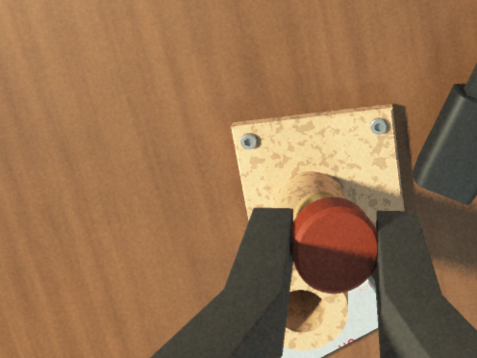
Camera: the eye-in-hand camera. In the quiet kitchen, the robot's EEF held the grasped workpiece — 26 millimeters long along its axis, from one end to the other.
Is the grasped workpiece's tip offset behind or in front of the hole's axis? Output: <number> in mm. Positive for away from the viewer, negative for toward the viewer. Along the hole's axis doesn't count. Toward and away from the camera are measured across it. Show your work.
Tip at (319, 216), hole at (301, 311)
Gap along the axis ≈ 9.8 mm
Pushed straight in, it lands at (320, 197)
Its miss has a component of 115.2 px toward the viewer
Scale that way ≈ 3.28 px/mm
Offset = 115.2 / 3.28 = 35.1 mm
Answer: -35.1

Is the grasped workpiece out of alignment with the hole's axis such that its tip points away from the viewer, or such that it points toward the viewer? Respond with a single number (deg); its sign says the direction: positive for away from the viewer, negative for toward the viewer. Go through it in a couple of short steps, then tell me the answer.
Tip at (319, 216)
20 mm back along its center line: (333, 243)
If it were straight, that would be at (316, 263)
The difference has a component of 18.9 px toward the viewer
At about 4.02 px/mm, that's 18.9 / 4.02 = 4.7 mm
Its rear end leans asin(4.7 / 20) = 14° that way, so its tip points away from the viewer
Answer: 14

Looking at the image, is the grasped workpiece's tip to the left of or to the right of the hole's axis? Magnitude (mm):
right, 2.7 mm

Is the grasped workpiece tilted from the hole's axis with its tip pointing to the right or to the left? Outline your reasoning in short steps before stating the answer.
Tip at (319, 216)
20 mm back along its center line: (333, 243)
If it were straight, that would be at (316, 263)
The difference has a component of 15.3 px to the right
At about 4.59 px/mm, that's 15.3 / 4.59 = 3.3 mm
Its rear end leans asin(3.3 / 20) = 9° that way, so its tip points to the left
Answer: left

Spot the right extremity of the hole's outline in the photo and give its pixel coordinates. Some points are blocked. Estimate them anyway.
(326, 313)

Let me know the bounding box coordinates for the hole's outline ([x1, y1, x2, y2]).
[276, 289, 326, 332]

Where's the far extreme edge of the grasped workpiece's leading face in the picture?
(318, 241)

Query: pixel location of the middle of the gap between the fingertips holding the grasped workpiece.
(334, 238)

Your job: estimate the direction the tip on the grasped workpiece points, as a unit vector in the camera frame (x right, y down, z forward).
[-0.17, -0.07, 0.98]

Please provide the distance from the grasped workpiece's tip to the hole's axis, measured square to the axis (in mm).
35.2 mm
